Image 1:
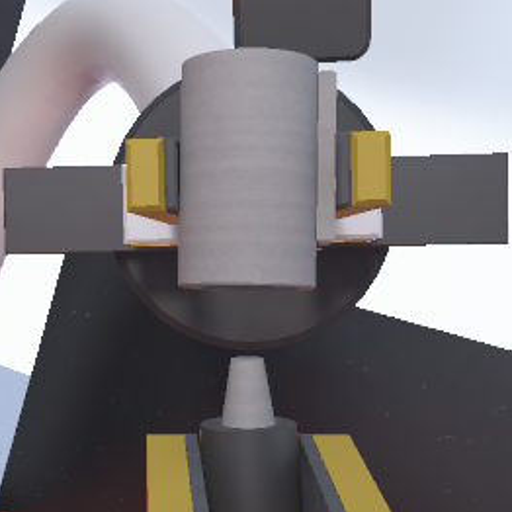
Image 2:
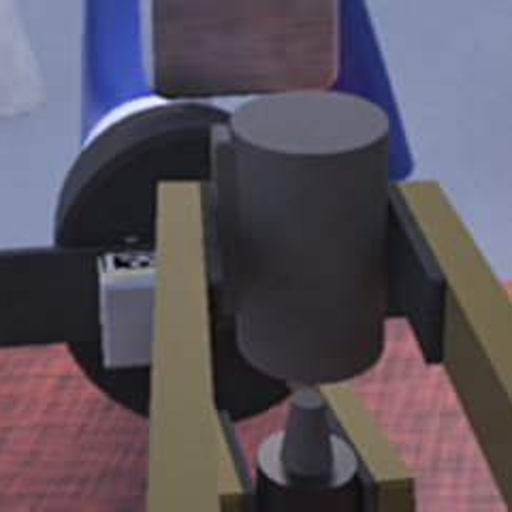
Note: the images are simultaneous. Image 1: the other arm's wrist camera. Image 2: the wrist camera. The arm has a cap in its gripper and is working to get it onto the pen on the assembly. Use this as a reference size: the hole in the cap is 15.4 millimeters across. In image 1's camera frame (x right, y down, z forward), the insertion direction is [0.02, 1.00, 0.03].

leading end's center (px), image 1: [246, 288]
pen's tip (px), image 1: [247, 358]
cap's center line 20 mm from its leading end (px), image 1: [248, 146]
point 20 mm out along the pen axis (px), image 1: [244, 213]
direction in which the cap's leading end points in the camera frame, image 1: [-0.02, 1.00, -0.05]
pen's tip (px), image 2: [307, 398]
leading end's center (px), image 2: [310, 339]
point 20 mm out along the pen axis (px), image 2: [310, 261]
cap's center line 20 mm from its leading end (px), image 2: [309, 202]
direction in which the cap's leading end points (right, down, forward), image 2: [0.05, 0.95, 0.30]
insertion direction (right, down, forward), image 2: [0.01, 0.98, 0.22]
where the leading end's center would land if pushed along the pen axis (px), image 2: [308, 405]
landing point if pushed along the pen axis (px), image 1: [247, 357]
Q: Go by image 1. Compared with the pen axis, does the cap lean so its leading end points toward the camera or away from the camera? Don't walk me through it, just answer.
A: toward
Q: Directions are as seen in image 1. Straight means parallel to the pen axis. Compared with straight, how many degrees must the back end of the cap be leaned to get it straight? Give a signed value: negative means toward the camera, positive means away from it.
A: -5°
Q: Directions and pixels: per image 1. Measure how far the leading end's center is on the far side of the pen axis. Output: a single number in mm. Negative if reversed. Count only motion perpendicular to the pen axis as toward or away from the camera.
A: 1.7
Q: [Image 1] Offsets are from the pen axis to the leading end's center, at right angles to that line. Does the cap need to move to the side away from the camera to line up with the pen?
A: No
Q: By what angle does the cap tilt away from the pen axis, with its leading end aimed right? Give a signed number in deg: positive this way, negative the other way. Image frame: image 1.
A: -2
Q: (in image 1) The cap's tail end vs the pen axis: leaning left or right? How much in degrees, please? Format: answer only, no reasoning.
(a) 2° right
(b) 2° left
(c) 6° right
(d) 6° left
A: a
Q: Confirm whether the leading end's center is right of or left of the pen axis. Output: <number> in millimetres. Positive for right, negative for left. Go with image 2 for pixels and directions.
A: 0.2
